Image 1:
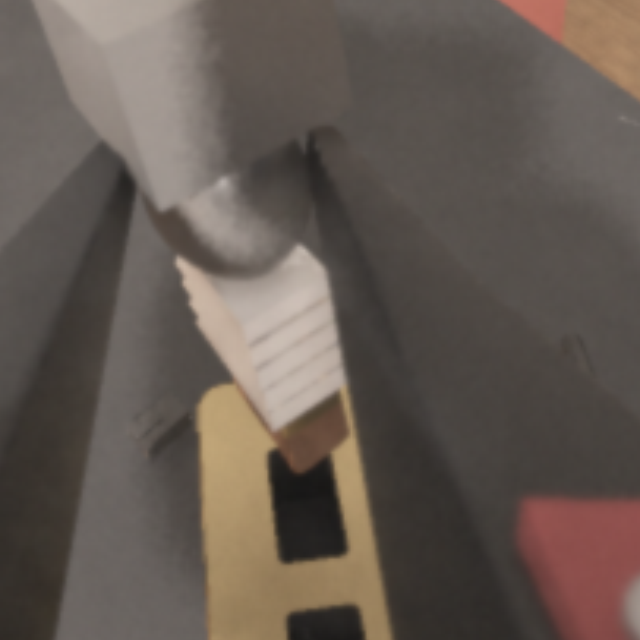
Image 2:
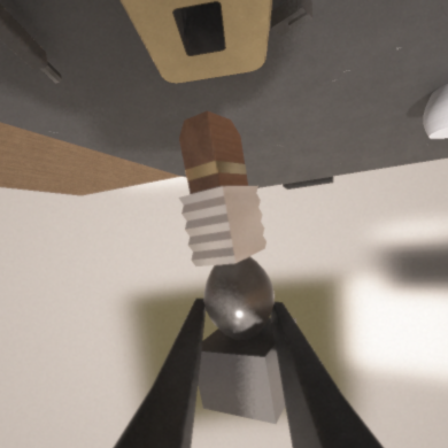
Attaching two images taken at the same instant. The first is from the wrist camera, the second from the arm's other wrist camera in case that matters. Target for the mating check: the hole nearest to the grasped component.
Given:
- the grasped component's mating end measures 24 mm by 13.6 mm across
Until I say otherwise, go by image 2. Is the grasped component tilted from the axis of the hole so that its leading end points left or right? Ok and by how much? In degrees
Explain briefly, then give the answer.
Leading end at [208, 120]
50 mm back along its center line: [231, 251]
If it were straight, that would be at [221, 253]
The difference has a component of 9.8 px right
At about 2.48 px/mm, that's 9.8 / 2.48 = 4.0 mm
Its tail end leans asin(4.0 / 50) = 5° that way, so its leading end points left
=> 5 degrees left
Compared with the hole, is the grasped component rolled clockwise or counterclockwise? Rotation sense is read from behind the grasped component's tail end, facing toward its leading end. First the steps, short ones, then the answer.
Across its leading end, its midline runs from [197, 124] to [220, 115]
Matched to the hole, that would run from [195, 123] to [221, 117]
So it's rolled about 26° counterclockwise
=> counterclockwise
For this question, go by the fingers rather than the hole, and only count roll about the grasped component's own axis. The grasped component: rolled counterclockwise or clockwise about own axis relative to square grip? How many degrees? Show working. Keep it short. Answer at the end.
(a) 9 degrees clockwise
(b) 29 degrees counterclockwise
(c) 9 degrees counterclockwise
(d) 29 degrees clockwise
Across its leading end, its midline runs from [197, 124] to [220, 115]
Square in the fingers, that would run from [195, 123] to [221, 117]
So it's rolled about 29° counterclockwise
=> b
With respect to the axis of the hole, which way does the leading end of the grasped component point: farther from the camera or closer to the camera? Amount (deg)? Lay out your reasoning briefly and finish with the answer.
If it were straight, the grasped component would be seen about 70° from end-on
It's seen about 74° from end-on
Its tail end leans 74 - 70 = 4° farther from the camera, so its leading end points closer to the camera
=> 4 degrees closer
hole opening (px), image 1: [305, 499]
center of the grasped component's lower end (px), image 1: [296, 427]
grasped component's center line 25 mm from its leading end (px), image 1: [273, 350]
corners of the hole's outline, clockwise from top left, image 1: [264, 449], [329, 440], [350, 555], [278, 565]
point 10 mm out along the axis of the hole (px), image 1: [301, 476]
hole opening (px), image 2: [201, 32]
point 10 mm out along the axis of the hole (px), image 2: [204, 62]
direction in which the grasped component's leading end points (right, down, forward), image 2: [-0.18, -0.96, -0.21]
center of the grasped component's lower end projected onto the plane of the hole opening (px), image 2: [199, 32]
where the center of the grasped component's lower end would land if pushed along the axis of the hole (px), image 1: [308, 498]
